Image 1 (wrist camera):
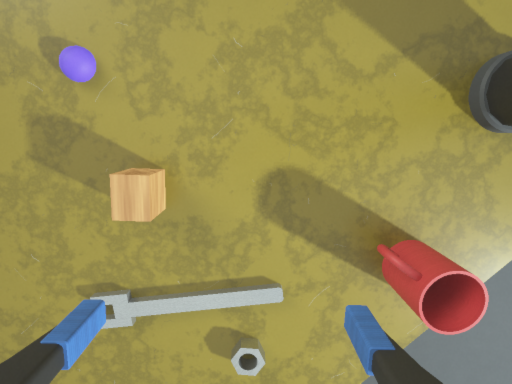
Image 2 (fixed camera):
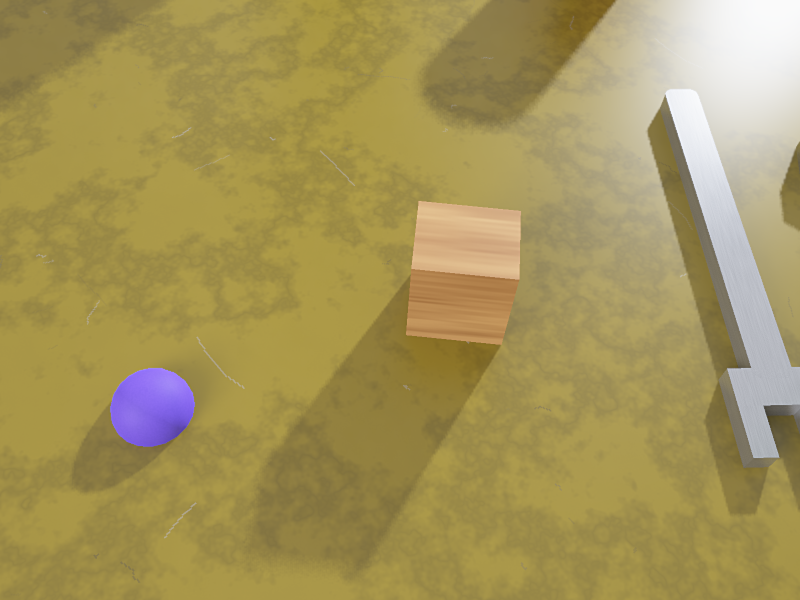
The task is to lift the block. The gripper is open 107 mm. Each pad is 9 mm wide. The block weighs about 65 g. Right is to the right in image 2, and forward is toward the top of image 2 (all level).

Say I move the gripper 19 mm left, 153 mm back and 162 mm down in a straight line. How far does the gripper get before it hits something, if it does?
All the way
